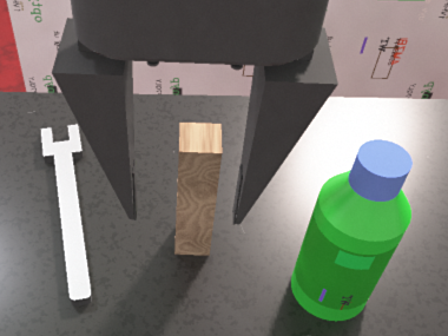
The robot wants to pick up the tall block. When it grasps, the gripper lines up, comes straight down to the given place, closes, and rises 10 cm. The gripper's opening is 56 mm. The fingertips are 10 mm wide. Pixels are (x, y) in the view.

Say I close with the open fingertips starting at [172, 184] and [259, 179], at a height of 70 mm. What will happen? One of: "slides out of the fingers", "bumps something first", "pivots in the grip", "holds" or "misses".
holds
